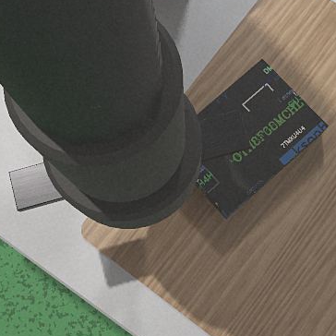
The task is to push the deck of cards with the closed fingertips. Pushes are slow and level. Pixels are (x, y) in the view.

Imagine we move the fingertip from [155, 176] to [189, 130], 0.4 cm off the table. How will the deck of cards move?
It slides, and turns clockwise by about 25° (seen from above).
